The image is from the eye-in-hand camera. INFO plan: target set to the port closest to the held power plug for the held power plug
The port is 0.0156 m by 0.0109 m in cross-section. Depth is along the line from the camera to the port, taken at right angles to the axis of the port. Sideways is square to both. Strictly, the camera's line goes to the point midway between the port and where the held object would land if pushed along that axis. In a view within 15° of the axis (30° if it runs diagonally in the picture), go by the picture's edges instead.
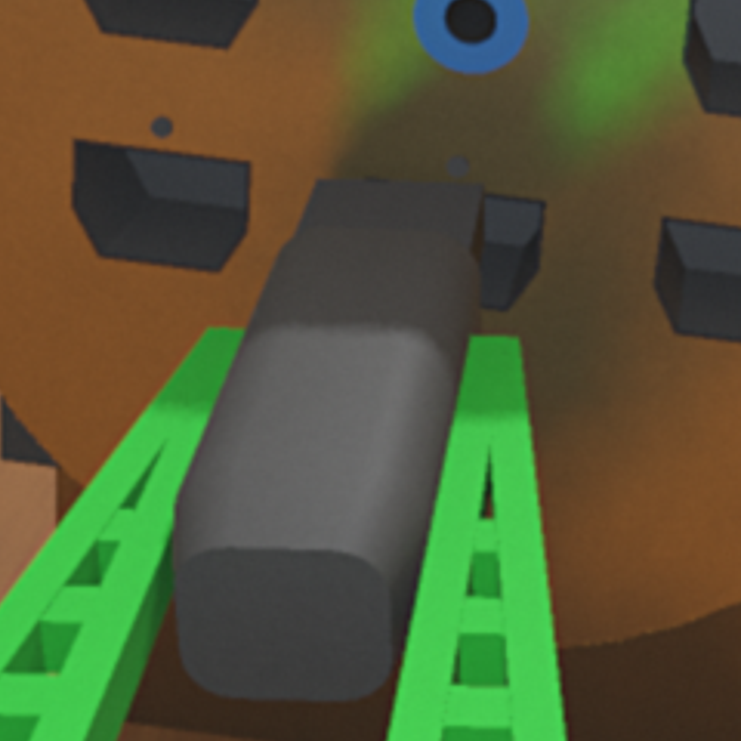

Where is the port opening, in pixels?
(451,247)

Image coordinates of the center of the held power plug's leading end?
(402,229)

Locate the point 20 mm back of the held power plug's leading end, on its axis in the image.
(362,361)

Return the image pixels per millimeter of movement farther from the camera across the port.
9.7

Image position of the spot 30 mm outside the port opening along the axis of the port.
(374,435)

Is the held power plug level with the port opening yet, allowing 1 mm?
Yes

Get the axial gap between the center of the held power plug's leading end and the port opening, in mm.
1

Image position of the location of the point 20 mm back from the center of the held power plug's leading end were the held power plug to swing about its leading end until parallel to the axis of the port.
(347,344)

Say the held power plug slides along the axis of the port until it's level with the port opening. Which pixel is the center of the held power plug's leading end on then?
(404,224)

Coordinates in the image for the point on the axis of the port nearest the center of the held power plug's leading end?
(449,251)

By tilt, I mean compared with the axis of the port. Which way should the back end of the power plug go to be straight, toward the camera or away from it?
Toward the camera, by 3°.

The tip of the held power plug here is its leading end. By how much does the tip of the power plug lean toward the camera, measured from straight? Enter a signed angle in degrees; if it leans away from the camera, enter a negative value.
3°

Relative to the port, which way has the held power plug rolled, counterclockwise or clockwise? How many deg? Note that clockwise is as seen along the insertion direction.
4 degrees counterclockwise

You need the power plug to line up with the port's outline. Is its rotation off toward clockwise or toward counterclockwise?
It's off toward counterclockwise.

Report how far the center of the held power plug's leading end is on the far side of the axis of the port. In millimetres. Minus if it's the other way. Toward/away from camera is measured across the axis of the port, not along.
0

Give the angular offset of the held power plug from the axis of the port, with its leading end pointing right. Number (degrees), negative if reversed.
-5
